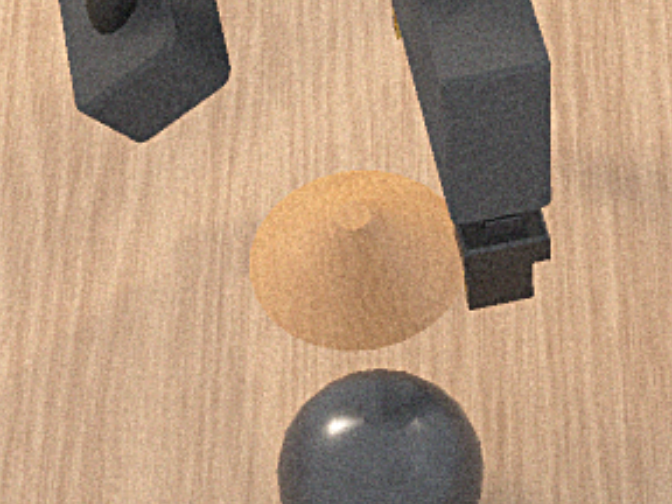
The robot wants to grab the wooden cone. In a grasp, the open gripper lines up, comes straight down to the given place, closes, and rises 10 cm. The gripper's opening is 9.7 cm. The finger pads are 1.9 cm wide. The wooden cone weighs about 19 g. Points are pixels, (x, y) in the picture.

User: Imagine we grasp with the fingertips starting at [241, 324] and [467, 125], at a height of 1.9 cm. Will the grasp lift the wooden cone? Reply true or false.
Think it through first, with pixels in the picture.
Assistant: Way in: clear.
The fingers overlap it by 0.4 cm from their tips.
They meet a corner or a slope.
That's too steep for friction to hold.
Answer: false
